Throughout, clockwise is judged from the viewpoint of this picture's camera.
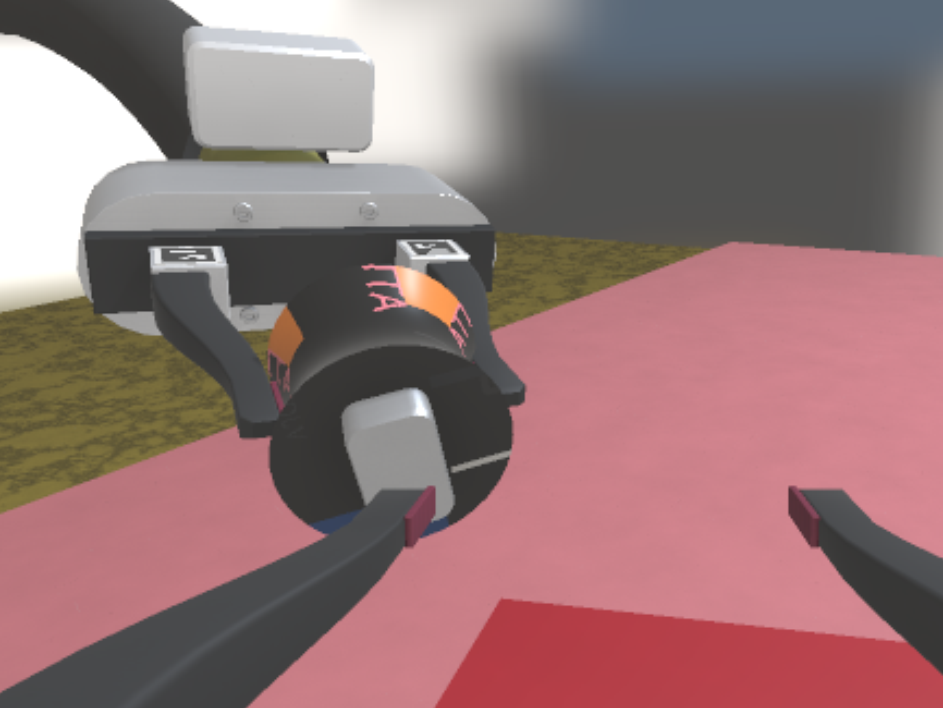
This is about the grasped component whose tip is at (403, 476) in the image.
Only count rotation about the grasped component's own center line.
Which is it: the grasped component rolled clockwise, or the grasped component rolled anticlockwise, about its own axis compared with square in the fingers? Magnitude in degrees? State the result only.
Anticlockwise, 15 degrees
